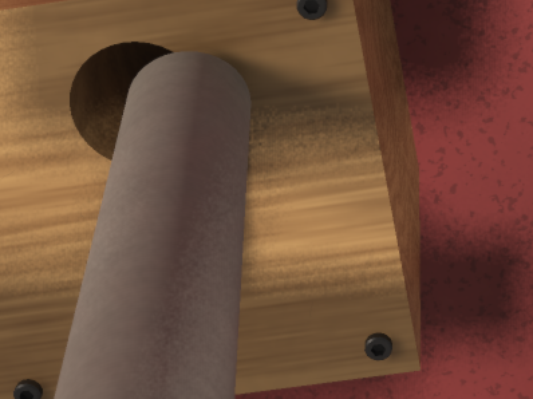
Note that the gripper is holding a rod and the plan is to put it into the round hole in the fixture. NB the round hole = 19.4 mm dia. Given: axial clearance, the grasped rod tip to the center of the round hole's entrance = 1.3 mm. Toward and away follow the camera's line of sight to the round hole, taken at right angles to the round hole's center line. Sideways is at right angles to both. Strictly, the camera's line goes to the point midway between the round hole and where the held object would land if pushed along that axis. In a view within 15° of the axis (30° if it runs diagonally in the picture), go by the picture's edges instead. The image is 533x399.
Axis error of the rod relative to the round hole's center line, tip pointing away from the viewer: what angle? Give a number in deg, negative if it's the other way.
-3
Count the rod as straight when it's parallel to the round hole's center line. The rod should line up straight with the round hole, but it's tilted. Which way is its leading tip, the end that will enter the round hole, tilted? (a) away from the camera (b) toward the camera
b
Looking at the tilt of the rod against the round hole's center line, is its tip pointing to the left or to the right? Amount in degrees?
8° left
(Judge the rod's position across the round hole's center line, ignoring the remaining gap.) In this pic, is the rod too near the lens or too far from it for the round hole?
Too near
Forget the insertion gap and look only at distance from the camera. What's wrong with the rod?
Too close to the camera.
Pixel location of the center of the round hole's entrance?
[139, 105]
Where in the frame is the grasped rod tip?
[189, 104]
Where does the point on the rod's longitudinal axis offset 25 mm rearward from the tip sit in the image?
[172, 221]
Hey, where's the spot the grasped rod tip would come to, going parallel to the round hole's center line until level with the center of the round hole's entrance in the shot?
[191, 100]
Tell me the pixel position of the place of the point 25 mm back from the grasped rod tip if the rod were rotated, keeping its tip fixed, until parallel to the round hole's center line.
[148, 204]
